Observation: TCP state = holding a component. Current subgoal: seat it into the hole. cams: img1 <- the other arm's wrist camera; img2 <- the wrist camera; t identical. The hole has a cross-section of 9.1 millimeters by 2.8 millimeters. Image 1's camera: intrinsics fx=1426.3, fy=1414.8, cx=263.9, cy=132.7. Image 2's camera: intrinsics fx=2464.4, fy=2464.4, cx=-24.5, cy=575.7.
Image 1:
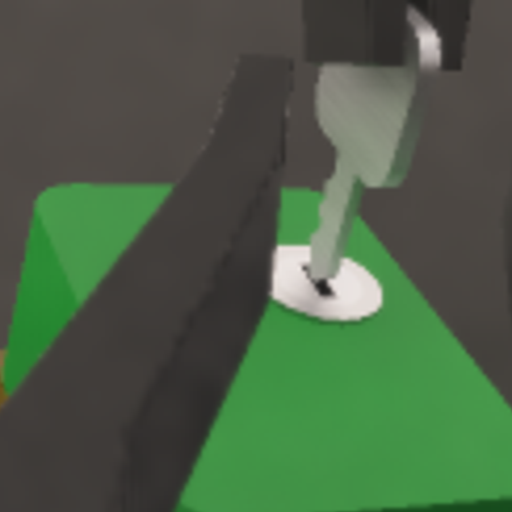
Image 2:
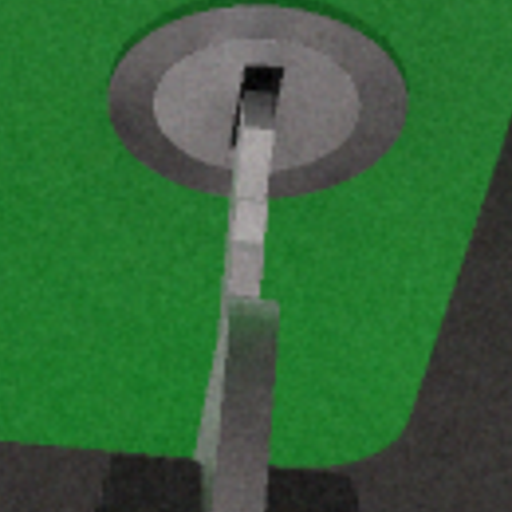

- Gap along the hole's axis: 0 mm
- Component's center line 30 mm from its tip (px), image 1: (364, 112)

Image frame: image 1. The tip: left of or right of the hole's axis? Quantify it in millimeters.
0 mm

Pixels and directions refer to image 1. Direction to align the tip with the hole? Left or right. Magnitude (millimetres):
0 mm

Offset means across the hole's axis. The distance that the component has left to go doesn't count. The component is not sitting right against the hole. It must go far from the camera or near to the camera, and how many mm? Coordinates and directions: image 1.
Near to the camera, by 1 mm.

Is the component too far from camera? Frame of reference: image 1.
Yes
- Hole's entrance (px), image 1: (318, 280)
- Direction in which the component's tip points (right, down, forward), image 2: [0.12, -0.89, 0.45]

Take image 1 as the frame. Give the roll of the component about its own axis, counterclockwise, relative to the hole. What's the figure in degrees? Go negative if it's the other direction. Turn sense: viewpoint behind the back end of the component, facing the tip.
0
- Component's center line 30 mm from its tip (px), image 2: (225, 475)
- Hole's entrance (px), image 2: (256, 107)
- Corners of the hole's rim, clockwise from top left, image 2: (244, 63), (284, 66), (267, 149), (229, 146)

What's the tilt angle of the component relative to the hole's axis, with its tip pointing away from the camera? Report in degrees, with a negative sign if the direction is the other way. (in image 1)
+2
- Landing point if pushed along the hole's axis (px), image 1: (316, 278)
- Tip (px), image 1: (316, 277)

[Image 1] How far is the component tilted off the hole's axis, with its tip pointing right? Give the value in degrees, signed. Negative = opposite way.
+1

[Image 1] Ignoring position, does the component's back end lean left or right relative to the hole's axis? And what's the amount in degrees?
Left, 1°
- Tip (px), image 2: (257, 103)
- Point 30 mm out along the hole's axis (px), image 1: (369, 114)
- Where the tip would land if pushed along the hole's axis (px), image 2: (257, 100)
